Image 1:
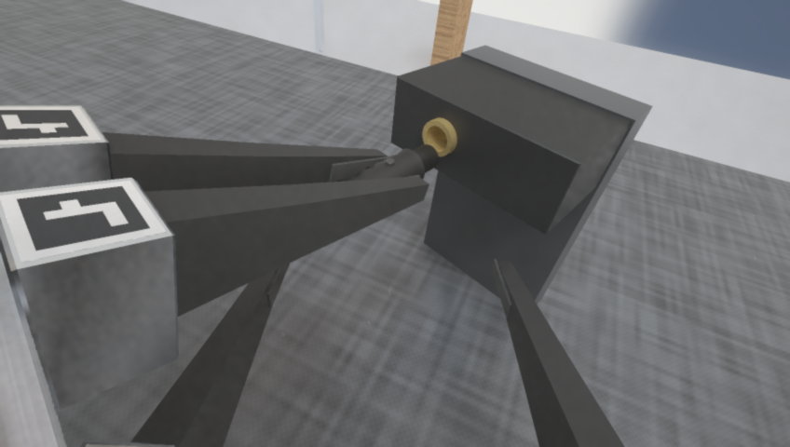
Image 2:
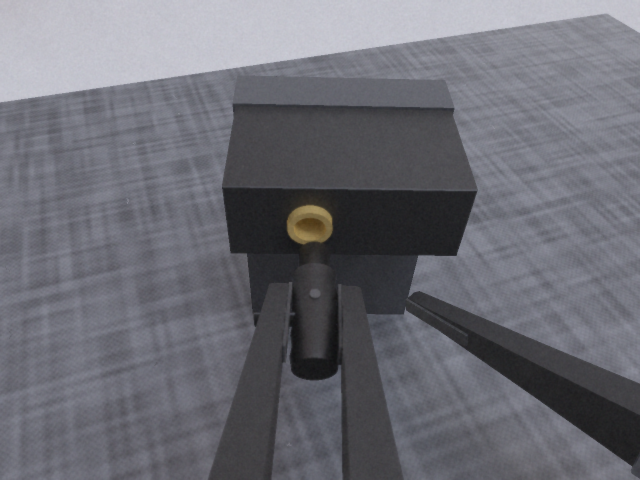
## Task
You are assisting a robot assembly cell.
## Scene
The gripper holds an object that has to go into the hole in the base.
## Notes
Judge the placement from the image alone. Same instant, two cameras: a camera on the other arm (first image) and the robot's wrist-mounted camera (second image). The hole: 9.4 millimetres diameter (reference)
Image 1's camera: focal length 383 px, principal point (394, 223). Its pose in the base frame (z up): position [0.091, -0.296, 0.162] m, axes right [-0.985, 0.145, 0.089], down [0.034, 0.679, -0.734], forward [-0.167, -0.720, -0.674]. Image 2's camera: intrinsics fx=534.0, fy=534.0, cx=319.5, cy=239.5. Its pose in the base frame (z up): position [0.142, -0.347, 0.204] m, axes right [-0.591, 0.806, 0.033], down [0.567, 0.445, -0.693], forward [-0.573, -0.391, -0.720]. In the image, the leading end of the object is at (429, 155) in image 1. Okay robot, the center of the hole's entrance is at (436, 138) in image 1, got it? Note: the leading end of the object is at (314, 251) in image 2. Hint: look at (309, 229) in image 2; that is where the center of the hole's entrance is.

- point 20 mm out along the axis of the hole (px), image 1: (397, 158)
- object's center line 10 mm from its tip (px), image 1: (410, 166)
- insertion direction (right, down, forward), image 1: [0.70, -0.44, 0.57]
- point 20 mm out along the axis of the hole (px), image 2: (310, 282)
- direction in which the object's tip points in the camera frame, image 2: [-0.01, -0.75, 0.67]
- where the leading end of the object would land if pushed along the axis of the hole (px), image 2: (314, 240)
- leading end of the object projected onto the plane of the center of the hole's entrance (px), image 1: (437, 151)
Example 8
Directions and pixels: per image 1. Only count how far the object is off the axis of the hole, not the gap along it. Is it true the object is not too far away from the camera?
No
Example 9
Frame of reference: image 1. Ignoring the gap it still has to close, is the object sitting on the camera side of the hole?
No
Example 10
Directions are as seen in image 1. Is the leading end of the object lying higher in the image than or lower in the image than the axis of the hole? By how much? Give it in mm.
4.2 mm lower
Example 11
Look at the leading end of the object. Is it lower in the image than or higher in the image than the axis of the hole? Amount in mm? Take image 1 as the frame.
4.2 mm lower
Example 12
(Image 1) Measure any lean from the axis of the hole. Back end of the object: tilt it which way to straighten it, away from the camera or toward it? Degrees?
Toward the camera, 1.7°
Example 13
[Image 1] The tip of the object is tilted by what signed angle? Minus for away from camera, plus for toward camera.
+1.7°
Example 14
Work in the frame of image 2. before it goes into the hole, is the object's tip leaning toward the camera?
yes
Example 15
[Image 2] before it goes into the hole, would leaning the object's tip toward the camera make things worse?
yes
